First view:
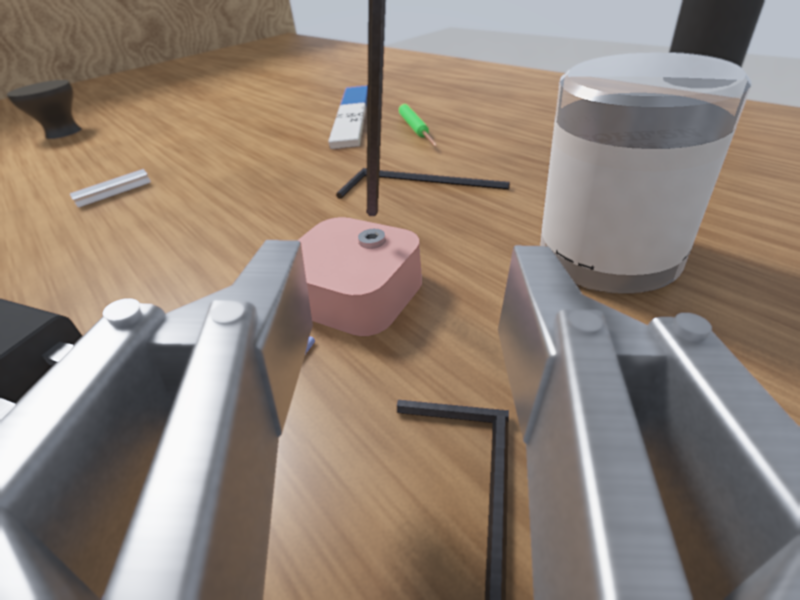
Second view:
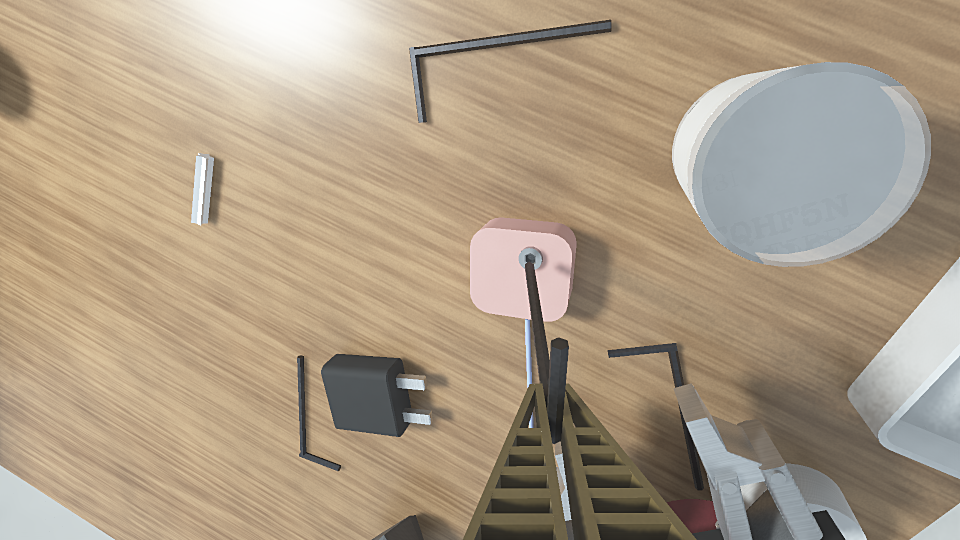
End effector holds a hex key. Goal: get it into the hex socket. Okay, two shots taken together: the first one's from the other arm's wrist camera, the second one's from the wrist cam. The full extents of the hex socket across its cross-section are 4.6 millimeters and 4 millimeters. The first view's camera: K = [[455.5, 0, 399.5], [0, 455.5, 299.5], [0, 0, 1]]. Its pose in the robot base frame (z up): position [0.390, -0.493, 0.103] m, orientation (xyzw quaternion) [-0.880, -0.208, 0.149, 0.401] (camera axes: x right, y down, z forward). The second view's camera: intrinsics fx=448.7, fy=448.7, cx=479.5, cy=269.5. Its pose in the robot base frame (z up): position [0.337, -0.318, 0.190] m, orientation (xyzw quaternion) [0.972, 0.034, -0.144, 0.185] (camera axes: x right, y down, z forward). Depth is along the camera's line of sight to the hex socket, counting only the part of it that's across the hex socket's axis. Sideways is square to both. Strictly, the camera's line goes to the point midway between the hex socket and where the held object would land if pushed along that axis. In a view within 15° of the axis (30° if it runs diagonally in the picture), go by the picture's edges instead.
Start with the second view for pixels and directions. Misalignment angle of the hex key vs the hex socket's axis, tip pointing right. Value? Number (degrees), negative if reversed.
-18
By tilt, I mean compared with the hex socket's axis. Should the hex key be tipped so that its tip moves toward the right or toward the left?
Its tip should move toward the right.
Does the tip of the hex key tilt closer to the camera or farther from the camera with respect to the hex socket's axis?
Closer
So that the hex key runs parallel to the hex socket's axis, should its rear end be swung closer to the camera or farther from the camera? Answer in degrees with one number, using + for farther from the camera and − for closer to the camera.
-2
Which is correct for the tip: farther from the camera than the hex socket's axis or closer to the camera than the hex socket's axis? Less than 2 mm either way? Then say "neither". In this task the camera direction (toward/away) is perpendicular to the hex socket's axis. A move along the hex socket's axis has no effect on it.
neither
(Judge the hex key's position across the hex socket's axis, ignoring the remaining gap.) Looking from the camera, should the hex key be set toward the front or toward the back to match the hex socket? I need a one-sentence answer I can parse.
It should be set toward the back.
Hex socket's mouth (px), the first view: x=371, y=235
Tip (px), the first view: x=372, y=213
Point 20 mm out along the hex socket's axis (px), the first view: x=363, y=182
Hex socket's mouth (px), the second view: x=530, y=259
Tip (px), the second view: x=529, y=265
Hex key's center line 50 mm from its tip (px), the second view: x=541, y=352
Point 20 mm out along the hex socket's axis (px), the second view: x=519, y=277
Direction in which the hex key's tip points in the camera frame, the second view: [0.02, -0.52, 0.86]
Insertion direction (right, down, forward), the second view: [0.29, -0.35, 0.89]
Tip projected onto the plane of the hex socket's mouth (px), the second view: x=533, y=258
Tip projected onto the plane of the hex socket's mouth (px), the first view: x=375, y=235
